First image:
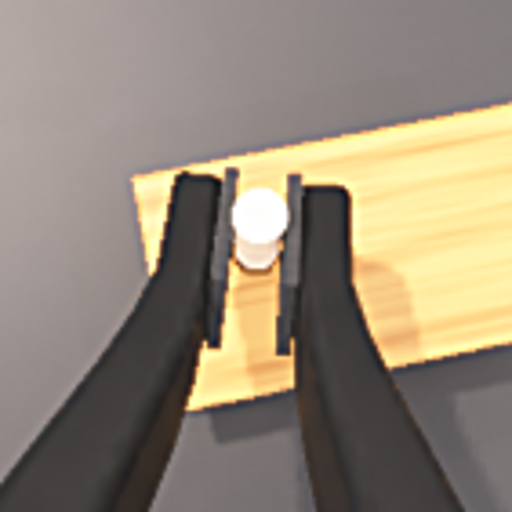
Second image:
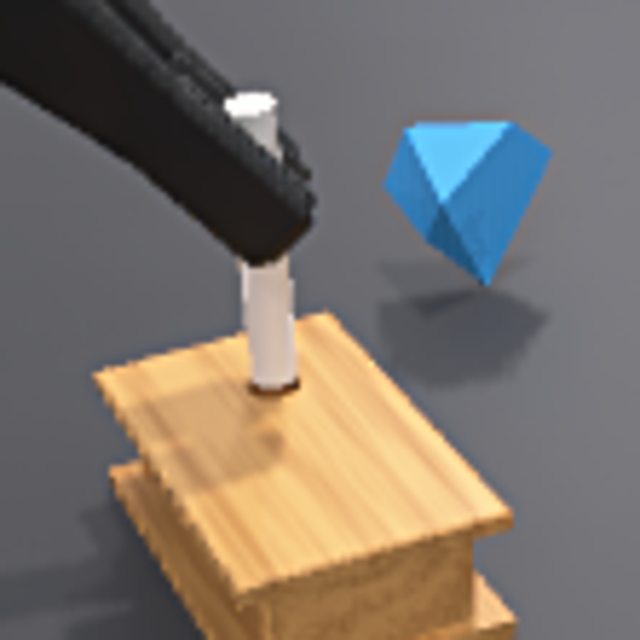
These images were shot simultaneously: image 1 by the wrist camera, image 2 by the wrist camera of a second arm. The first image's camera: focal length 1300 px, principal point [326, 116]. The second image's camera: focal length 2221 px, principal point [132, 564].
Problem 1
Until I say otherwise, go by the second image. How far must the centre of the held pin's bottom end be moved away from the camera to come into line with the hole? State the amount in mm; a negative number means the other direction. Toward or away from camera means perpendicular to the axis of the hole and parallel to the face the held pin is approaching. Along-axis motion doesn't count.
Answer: 0.0

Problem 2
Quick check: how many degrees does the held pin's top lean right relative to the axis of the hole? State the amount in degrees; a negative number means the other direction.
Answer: 0

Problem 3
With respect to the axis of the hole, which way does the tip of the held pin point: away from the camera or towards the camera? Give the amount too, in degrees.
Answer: 0°

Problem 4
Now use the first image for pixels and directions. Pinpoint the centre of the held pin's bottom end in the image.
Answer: [256, 247]

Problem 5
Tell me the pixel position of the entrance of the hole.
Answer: [256, 250]

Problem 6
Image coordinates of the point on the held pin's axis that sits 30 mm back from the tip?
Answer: [259, 218]

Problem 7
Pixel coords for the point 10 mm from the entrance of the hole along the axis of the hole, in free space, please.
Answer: [257, 241]

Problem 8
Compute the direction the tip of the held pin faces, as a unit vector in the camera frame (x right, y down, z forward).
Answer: [-0.06, 0.20, 0.98]

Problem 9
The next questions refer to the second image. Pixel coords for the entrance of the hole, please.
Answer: [273, 383]

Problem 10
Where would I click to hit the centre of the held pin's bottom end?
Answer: [274, 375]

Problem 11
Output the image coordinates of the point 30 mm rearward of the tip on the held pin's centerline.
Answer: [250, 120]

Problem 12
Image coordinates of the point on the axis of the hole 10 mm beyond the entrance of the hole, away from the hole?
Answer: [266, 303]

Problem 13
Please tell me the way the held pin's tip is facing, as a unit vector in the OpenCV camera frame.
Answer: [0.12, 0.83, 0.54]

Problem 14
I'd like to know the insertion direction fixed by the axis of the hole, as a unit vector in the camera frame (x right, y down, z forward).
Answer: [0.12, 0.83, 0.55]

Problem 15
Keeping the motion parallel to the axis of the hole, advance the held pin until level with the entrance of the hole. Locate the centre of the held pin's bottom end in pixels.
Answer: [275, 383]

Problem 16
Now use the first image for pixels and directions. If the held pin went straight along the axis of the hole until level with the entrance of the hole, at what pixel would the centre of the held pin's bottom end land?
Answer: [256, 248]
